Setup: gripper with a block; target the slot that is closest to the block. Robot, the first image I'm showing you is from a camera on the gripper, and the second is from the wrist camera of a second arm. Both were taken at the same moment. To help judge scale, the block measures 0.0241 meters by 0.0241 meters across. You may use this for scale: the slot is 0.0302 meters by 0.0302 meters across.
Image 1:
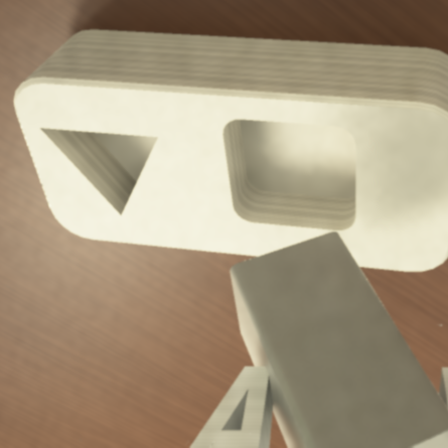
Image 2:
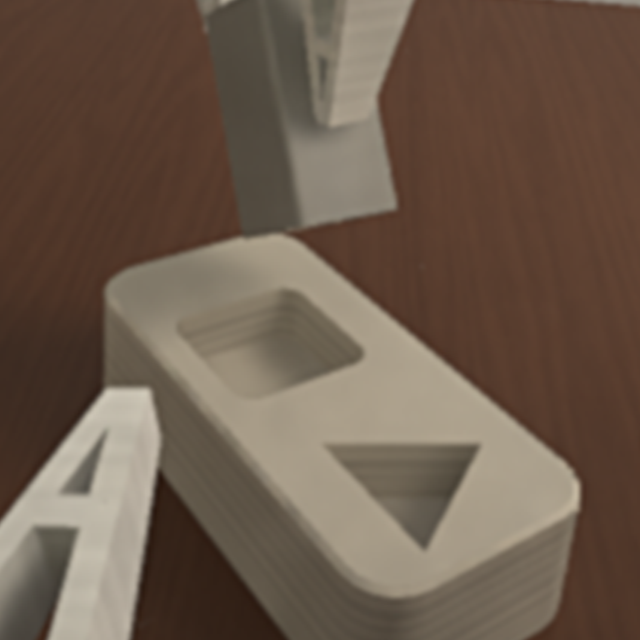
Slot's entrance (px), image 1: (291, 177)
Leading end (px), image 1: (288, 284)
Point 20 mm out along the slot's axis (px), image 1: (270, 235)
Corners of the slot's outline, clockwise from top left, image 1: (220, 117), (355, 127), (355, 232), (235, 220)
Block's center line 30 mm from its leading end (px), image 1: (346, 399)
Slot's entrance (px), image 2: (269, 339)
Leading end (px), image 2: (319, 225)
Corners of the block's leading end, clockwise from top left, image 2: (240, 240), (300, 227), (400, 209), (336, 222)
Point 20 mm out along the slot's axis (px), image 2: (276, 253)
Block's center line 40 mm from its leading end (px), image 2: (284, 35)
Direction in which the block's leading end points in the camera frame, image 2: [0.19, 0.97, -0.15]
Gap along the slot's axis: 21 mm
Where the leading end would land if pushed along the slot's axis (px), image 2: (311, 314)
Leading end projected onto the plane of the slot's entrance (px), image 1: (307, 219)
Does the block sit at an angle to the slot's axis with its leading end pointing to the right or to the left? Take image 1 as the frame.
Left
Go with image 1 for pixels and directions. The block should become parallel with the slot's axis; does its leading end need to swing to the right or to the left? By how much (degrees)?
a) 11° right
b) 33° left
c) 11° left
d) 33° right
d
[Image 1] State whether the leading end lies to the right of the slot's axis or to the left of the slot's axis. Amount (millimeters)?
Right, 7 mm
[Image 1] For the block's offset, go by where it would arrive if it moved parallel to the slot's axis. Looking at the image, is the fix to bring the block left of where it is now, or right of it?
The fix is to bring it left.
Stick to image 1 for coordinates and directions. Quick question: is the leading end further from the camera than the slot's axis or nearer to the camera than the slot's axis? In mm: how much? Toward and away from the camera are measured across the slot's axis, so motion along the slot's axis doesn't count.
Further, 11 mm
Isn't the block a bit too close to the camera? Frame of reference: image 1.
No
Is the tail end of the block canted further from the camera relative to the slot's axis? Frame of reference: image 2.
Yes
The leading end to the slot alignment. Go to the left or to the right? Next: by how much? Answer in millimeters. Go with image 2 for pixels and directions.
Left, 8 mm
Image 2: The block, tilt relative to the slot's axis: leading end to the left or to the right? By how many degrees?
Right, 15°
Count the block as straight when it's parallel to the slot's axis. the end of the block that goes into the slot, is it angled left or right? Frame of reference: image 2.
right
